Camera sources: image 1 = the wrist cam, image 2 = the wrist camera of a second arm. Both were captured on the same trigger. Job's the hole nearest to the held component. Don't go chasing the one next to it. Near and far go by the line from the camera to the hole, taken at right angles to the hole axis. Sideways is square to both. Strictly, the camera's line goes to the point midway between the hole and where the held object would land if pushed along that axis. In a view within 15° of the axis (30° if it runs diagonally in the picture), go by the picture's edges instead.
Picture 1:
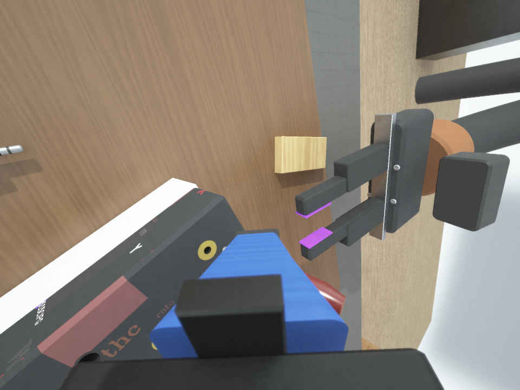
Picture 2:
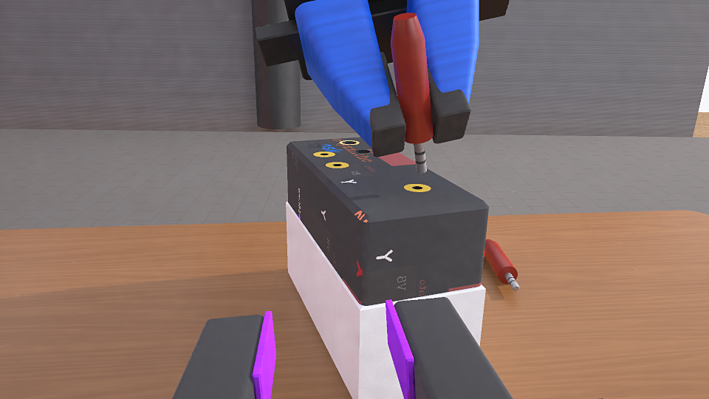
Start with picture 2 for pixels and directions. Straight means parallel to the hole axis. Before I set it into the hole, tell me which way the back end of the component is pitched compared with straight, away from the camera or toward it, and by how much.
Toward the camera by 16°

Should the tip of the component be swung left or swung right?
It should be swung left.

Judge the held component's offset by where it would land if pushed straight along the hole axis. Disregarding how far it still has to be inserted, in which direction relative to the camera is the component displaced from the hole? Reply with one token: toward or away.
toward

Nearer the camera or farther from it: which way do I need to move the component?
Farther from it.

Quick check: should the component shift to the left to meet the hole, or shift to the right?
It should shift to the left.
